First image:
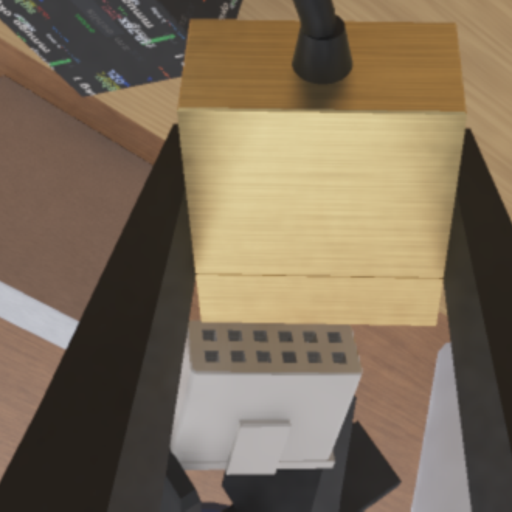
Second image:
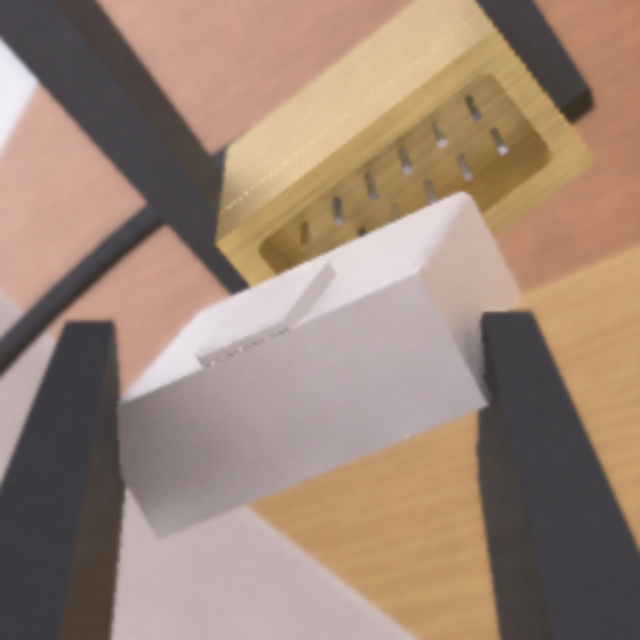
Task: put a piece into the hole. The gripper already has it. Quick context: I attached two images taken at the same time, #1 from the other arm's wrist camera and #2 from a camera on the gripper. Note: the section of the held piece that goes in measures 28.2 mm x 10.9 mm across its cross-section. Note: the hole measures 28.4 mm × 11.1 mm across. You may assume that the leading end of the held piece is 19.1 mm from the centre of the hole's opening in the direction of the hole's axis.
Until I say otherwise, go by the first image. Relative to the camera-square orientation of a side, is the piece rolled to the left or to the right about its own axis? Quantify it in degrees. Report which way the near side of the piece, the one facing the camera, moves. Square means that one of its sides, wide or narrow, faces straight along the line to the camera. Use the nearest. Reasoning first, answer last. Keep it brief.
Across its leading end, its midline runs from (188, 345) to (357, 347)
Square to the camera, that would run from (191, 320) to (358, 373)
So it's rolled about 22° to the right
Answer: 22 degrees right
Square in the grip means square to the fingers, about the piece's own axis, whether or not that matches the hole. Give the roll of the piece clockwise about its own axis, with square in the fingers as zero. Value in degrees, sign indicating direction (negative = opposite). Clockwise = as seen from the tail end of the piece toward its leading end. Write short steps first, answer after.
Across its leading end, its midline runs from (188, 345) to (357, 347)
Square in the fingers, that would run from (201, 378) to (341, 317)
So it's rolled about 28° anticlockwise
Answer: -28
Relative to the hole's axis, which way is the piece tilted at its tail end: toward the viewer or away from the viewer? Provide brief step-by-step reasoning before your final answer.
Leading end at (274, 346)
20 mm back along its center line: (251, 421)
If it were straight, that would be at (277, 410)
The difference has a component of 12.6 px toward the viewer
At about 5.2 px/mm, that's 12.6 / 5.2 = 2.4 mm
Its tail end leans asin(2.4 / 20) = 7° that way, so its leading end points away from the viewer
Answer: toward
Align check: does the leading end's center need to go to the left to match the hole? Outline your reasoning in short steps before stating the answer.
Leading end at (274, 346), hole at (319, 277)
Gap along the axis ≈ 19.1 mm
Pushed straight in, it lands at (272, 275)
Its miss has a component of 46.9 px to the left
Scale that way ≈ 6.7 px/mm
Offset = 46.9 / 6.7 = 7.0 mm
Answer: no
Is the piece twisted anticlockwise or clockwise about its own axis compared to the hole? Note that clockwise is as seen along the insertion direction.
clockwise
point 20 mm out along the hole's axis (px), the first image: (318, 351)
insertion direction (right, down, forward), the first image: [0.00, -0.71, -0.71]
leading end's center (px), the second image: (354, 306)
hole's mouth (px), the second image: (404, 203)
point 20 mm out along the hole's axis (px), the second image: (417, 259)
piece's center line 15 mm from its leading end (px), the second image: (314, 364)
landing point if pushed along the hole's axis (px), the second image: (348, 248)
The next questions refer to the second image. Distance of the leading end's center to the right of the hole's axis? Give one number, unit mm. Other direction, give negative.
-6.1
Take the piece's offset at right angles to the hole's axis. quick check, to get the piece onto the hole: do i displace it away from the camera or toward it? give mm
toward the camera, 3.5 mm
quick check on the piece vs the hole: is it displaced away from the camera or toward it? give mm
away from the camera, 3.5 mm
